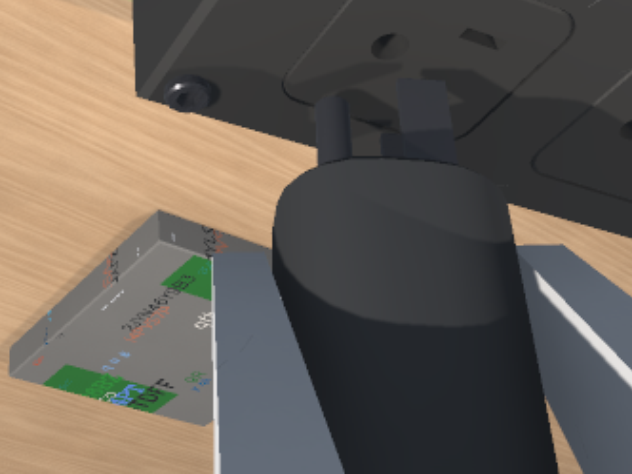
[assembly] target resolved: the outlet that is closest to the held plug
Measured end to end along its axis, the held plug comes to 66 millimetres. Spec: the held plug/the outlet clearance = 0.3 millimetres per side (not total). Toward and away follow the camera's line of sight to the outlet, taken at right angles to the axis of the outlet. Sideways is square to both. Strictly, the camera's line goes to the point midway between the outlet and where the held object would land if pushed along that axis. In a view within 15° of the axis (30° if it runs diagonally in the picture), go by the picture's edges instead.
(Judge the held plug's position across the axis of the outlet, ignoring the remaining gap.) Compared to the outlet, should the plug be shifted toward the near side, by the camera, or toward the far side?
Toward the near side, 3 mm.

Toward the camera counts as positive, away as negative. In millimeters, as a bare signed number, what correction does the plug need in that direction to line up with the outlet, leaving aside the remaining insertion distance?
3

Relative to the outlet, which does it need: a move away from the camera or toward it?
toward

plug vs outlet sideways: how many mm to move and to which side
9 mm, right

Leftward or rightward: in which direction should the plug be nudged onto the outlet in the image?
Rightward

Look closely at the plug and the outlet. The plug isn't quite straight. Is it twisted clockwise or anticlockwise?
anticlockwise

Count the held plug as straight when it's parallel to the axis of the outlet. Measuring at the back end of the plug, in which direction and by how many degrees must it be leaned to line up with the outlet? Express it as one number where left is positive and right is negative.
-7°

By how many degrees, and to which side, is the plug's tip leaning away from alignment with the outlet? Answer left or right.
7 degrees, right
